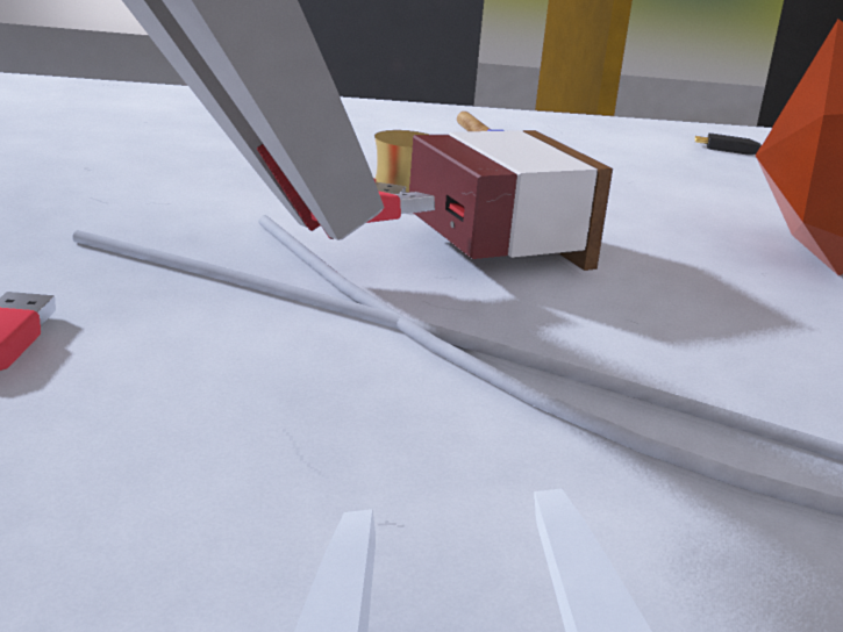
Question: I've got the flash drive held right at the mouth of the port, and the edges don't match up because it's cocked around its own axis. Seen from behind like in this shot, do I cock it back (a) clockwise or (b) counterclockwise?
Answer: a

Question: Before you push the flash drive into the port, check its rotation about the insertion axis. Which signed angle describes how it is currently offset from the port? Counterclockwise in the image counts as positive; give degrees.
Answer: +12°

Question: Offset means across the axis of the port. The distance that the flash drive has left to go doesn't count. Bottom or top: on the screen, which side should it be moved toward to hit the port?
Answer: bottom

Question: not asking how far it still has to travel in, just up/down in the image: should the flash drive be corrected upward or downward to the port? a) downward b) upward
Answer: a

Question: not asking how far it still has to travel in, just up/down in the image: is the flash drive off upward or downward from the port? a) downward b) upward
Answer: b

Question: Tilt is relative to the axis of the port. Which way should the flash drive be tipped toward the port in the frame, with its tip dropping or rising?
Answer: dropping

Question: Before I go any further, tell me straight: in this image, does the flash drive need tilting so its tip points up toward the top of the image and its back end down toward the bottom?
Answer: No
